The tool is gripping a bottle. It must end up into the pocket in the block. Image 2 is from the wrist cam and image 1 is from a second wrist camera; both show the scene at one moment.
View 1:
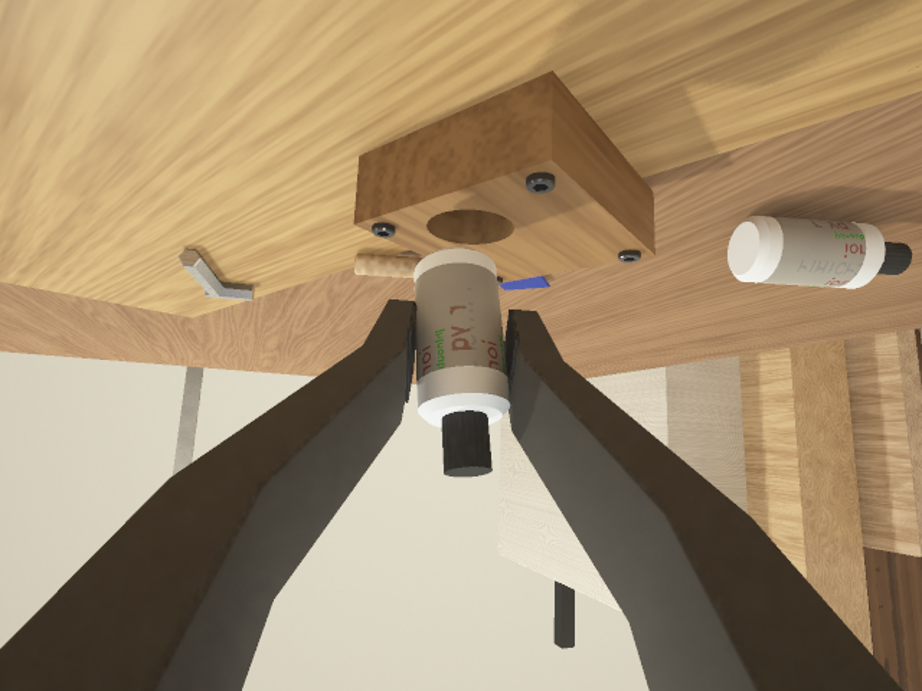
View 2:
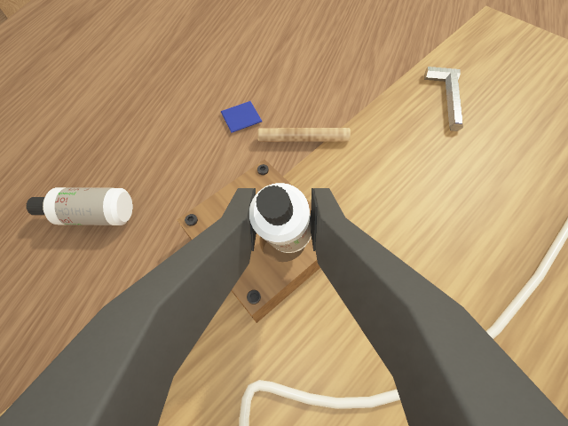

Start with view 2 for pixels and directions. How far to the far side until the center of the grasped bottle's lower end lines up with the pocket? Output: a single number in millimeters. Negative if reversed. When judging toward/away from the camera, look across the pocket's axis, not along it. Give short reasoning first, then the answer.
View 2: leading end at (289, 230), pocket at (282, 239)
View 1: leading end at (454, 266), pocket at (470, 228)
Let g be the gap along the axis, d the offset away from view 2's camera, and s the offset to the right in view 2
s ≈ 3.5 mm
In view 2 it looks 3.9 mm out along the axis: 0.4 g + 0.92 d - 0.03 s = 3.9
In view 1 it looks 9.6 mm out along the axis: 0.92 g + 0.39 d = 9.6
Solving: g = 10.5 mm, d = -0.2 mm
Answer: 0.2
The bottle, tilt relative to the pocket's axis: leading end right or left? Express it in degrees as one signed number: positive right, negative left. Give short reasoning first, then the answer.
Leading end at (289, 230)
50 mm back along its center line: (273, 203)
If it were straight, that would be at (287, 163)
The difference has a component of 15.5 px left
At about 3.2 px/mm, that's 15.5 / 3.2 = 4.8 mm
Its rear end leans asin(4.8 / 50) = 6° that way, so its leading end points right
Answer: 6
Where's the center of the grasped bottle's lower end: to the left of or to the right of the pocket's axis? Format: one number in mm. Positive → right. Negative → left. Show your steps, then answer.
Leading end at (289, 230), pocket at (282, 239)
Gap along the axis ≈ 10.5 mm
Pushed straight in, it lands at (290, 239)
Its miss has a component of 7.3 px right
Scale that way ≈ 2.06 px/mm
Offset = 7.3 / 2.06 = 3.5 mm
Answer: 3.5
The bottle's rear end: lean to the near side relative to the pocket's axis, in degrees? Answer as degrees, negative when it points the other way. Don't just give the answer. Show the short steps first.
Leading end at (289, 230)
50 mm back along its center line: (273, 203)
If it were straight, that would be at (287, 163)
The difference has a component of 35.3 px to the near side
At about 2.67 px/mm, that's 35.3 / 2.67 = 13.2 mm
Its rear end leans asin(13.2 / 50) = 15° that way, so its leading end points to the far side
Answer: 15
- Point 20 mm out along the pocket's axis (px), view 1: (467, 303)
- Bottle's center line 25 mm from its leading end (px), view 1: (460, 355)
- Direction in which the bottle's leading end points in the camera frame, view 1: [-0.06, -0.90, 0.43]
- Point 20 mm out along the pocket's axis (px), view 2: (281, 221)
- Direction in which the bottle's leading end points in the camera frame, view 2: [0.11, 0.22, 0.97]
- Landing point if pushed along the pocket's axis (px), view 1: (456, 227)
